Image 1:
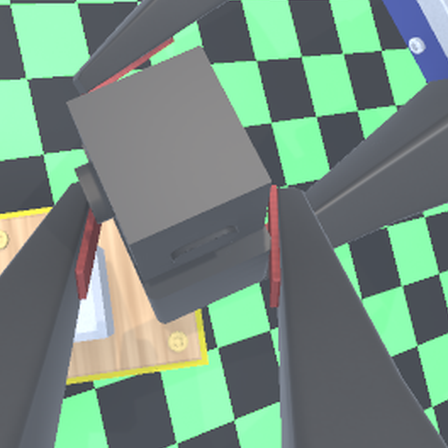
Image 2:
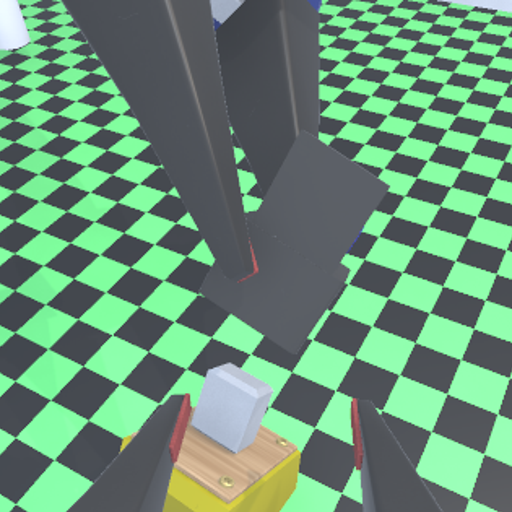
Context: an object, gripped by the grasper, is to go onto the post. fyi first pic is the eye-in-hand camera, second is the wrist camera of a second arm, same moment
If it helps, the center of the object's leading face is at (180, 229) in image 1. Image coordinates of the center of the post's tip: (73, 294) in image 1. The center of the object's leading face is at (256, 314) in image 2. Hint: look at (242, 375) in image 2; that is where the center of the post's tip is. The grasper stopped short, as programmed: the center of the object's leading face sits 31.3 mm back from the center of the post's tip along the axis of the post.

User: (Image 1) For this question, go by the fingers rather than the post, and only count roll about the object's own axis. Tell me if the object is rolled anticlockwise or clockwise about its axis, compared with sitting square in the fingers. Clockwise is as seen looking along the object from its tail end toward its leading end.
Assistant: Anticlockwise
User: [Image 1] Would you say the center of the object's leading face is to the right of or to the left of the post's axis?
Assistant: Right
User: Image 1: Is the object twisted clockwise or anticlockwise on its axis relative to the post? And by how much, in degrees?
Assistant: 16° anticlockwise
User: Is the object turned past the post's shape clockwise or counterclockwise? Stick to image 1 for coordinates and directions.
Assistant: counterclockwise
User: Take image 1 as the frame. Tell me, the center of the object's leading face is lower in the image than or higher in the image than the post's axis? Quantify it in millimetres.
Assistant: 12.6 mm higher
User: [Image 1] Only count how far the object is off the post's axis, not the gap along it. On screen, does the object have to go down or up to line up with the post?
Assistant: Down
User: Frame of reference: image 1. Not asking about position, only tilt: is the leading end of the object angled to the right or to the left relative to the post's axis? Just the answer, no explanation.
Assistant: Right
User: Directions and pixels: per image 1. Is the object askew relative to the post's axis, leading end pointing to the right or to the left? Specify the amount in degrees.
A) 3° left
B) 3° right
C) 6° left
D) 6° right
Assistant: B
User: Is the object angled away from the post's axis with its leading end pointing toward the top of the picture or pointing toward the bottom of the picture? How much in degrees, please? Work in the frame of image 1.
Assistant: 12° down
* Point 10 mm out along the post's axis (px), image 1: (67, 294)
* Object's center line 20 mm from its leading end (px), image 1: (175, 198)
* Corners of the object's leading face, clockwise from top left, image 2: (196, 292), (222, 277), (307, 333), (294, 356)
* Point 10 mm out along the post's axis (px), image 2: (251, 351)
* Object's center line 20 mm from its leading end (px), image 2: (292, 254)
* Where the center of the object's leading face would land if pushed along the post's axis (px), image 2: (224, 405)
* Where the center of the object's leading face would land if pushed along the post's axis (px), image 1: (179, 239)
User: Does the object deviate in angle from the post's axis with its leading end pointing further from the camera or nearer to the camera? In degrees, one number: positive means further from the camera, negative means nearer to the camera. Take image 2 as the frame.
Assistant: +4
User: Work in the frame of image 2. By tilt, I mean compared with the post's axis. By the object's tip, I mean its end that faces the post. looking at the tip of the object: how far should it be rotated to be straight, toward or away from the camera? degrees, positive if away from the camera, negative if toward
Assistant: -4°
